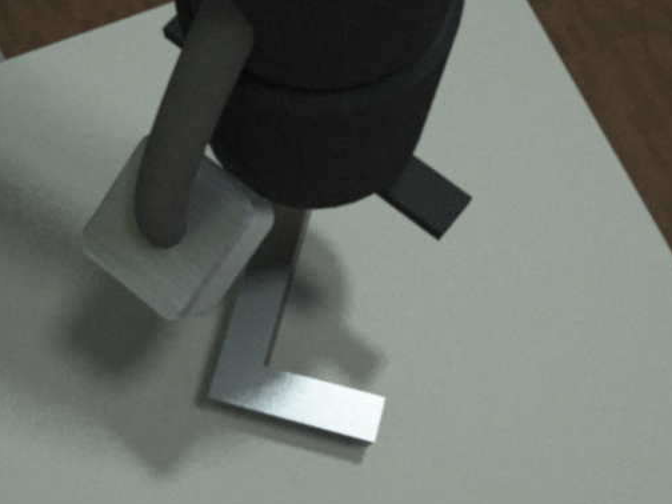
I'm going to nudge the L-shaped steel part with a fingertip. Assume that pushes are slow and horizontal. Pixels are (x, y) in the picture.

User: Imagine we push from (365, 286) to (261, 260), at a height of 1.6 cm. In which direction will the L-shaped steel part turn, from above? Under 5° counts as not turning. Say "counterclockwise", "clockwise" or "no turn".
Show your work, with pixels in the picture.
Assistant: In the picture, it goes mostly left.
The center of mass is at (281, 329).
The push's line passes above the center of mass.
Pushing left, above the center of mass, turns it counterclockwise.
Answer: counterclockwise
